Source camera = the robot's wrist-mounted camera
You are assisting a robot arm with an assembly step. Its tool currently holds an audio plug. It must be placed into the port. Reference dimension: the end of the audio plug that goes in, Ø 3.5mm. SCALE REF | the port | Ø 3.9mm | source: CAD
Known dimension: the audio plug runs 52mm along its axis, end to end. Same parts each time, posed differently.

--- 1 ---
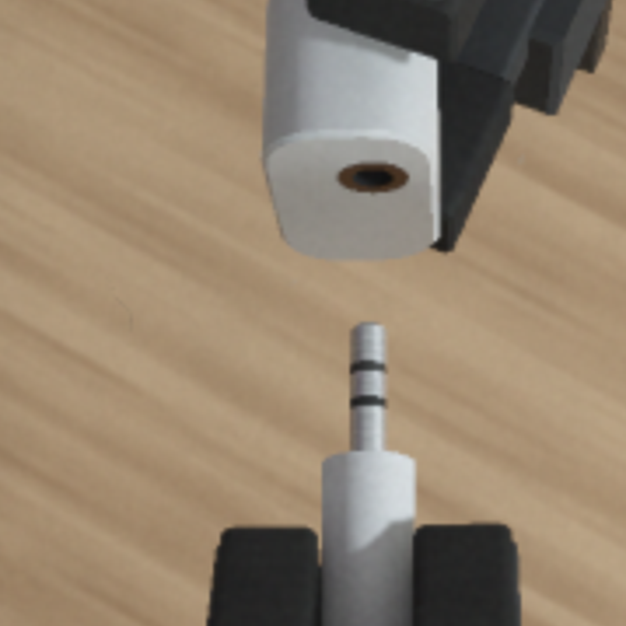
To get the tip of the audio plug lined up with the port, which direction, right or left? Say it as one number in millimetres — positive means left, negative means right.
-0.4
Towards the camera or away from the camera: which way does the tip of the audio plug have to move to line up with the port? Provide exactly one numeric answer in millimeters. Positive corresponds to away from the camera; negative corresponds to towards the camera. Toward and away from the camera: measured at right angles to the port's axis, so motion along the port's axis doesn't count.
-15.4
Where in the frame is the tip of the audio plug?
[368, 325]
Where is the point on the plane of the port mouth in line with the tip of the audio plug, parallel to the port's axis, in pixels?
[368, 243]
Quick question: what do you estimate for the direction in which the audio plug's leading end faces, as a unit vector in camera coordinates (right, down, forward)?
[-0.02, -0.94, 0.35]

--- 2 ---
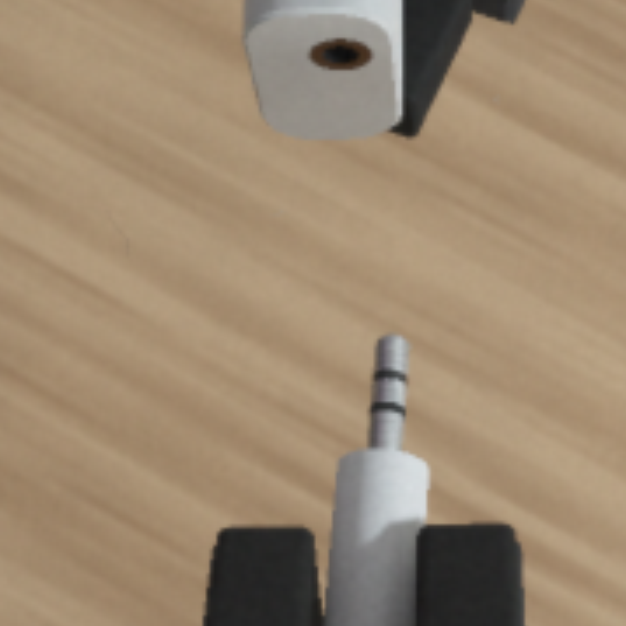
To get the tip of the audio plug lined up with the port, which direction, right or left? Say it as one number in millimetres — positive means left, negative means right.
5.4
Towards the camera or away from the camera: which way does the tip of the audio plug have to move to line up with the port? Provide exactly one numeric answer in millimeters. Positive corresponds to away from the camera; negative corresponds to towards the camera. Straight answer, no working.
-4.8
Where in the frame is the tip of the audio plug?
[393, 340]
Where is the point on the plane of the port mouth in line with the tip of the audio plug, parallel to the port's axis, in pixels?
[392, 76]
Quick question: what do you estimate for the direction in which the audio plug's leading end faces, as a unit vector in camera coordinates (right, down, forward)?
[0.05, -0.87, 0.49]

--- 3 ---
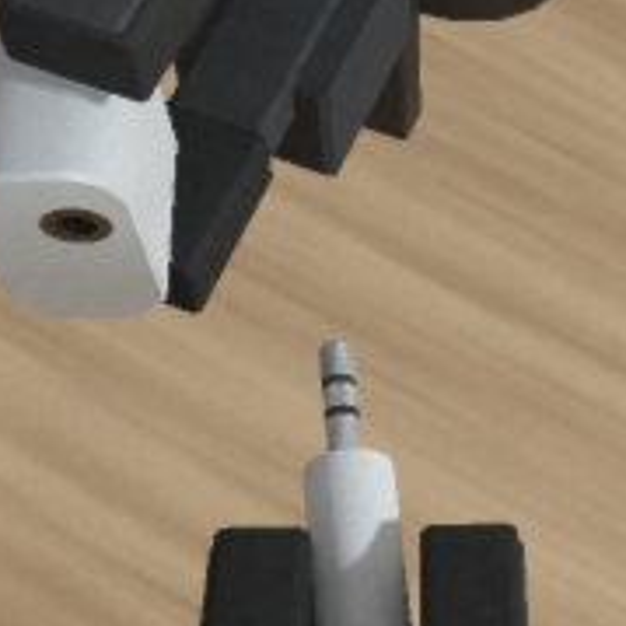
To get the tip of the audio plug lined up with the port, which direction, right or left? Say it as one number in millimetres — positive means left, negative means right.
24.8
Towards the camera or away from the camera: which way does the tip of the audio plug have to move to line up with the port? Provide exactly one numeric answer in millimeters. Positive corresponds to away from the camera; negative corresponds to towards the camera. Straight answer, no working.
-23.0
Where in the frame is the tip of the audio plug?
[335, 346]
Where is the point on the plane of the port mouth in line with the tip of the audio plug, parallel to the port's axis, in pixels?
[335, 343]
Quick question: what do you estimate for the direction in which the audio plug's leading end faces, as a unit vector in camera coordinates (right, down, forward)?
[-0.12, -0.85, 0.52]

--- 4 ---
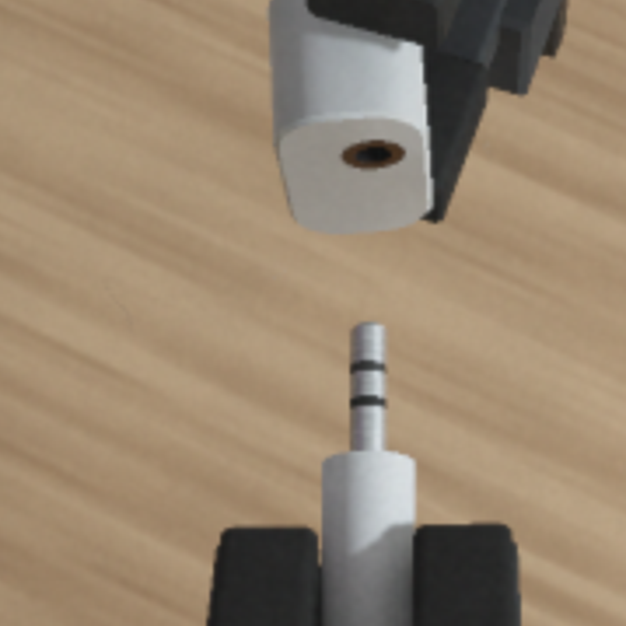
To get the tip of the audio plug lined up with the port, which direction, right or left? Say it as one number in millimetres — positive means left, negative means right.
-1.7
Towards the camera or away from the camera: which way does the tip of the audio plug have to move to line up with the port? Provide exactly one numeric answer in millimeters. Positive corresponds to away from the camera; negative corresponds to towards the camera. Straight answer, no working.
2.0
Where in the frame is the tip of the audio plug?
[368, 325]
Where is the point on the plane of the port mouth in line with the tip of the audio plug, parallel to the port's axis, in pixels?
[356, 147]
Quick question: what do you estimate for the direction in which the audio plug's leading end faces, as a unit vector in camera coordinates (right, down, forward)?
[-0.02, -0.94, 0.35]
